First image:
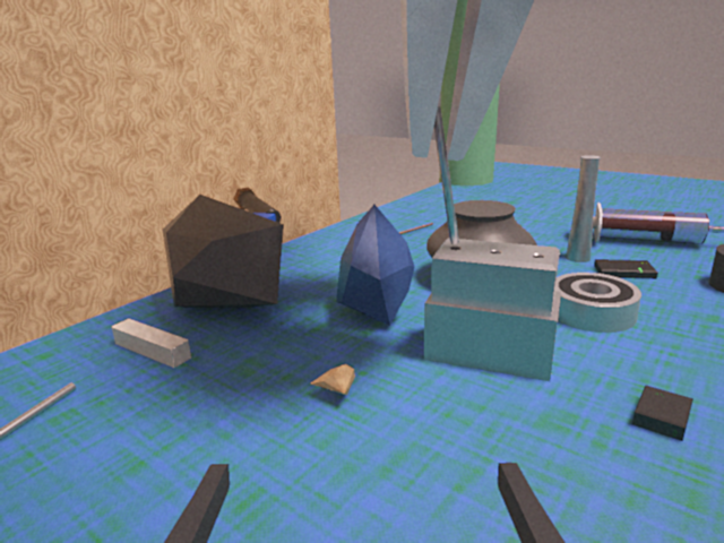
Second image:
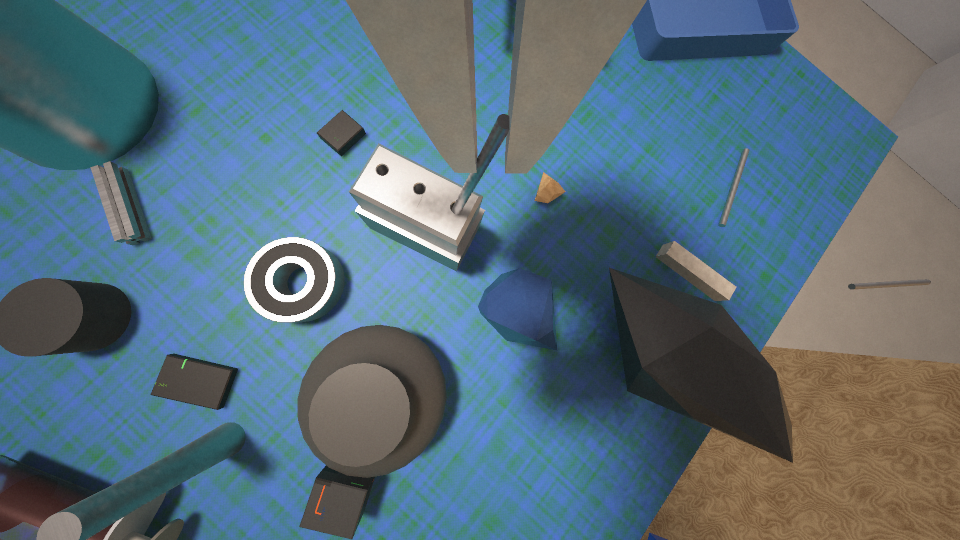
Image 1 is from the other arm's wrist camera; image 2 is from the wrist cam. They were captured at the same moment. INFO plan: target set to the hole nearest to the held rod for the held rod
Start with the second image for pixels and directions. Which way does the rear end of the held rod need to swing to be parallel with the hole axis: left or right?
left
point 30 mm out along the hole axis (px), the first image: (457, 186)
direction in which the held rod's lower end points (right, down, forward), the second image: [-0.27, 0.17, 0.95]
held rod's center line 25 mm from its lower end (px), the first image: (447, 192)
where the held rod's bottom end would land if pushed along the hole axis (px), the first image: (454, 246)
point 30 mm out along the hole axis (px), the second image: (458, 178)

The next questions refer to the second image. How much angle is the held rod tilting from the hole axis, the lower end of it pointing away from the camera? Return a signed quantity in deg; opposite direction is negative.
-2
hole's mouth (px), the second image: (456, 207)
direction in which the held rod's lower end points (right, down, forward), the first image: [0.20, 0.89, 0.40]
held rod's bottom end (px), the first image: (454, 242)
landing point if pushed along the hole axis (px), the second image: (456, 211)

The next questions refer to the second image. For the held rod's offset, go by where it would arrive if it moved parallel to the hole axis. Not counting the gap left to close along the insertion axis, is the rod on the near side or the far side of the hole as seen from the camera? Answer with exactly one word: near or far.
near

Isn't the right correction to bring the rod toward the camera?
No
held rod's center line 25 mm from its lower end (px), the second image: (469, 186)
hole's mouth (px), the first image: (455, 248)
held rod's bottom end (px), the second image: (456, 210)

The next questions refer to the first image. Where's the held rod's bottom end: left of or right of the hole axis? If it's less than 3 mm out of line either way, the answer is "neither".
neither
